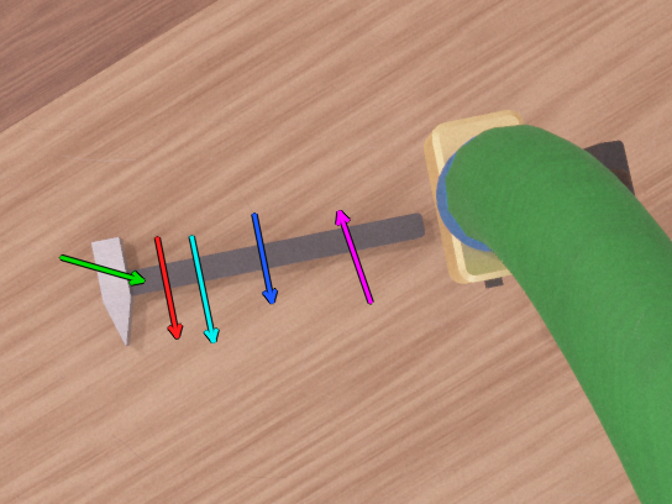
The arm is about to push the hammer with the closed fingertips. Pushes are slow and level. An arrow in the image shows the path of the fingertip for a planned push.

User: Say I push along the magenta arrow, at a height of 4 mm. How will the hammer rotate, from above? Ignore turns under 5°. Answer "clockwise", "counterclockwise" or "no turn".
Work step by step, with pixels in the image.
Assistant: The push goes from [370, 301] to [339, 212].
In the image, it goes mostly up.
The center of mass is at [140, 278].
The push's line passes right of the center of mass.
Pushing up, right of the center of mass, turns it counterclockwise.
Answer: counterclockwise
